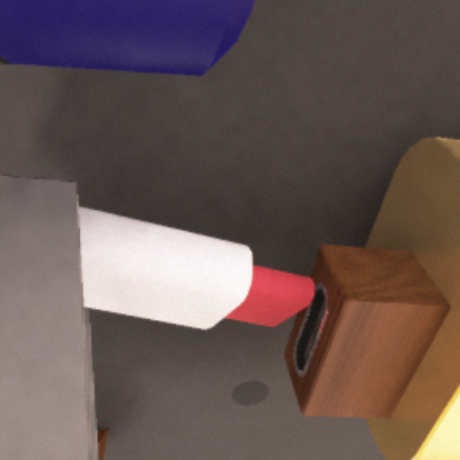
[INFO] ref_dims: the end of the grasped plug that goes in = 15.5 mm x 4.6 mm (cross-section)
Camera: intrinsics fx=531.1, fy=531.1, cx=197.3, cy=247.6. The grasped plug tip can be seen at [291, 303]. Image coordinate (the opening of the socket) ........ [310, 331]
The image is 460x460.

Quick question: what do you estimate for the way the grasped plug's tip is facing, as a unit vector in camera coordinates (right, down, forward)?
[0.94, 0.21, 0.25]
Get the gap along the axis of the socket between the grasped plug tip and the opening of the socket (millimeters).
2.3 mm
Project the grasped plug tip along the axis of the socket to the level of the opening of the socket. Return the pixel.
[304, 304]
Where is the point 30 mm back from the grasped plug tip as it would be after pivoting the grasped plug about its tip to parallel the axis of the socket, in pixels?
[106, 292]
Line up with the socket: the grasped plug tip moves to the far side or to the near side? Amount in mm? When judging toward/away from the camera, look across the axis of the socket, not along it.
near side, 2.6 mm
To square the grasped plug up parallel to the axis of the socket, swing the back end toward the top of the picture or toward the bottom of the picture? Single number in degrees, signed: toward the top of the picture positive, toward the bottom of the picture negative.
-7
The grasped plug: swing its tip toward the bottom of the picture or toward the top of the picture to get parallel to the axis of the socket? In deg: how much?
up, 7 deg
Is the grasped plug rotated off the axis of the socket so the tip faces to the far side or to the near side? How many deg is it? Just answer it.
far side, 7 deg
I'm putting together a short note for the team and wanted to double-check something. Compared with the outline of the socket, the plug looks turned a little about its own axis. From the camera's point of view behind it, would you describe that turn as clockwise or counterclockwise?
Clockwise
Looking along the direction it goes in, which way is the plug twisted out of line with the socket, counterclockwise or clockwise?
It's twisted 30° clockwise out of line.
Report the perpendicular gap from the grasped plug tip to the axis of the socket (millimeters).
5.0 mm
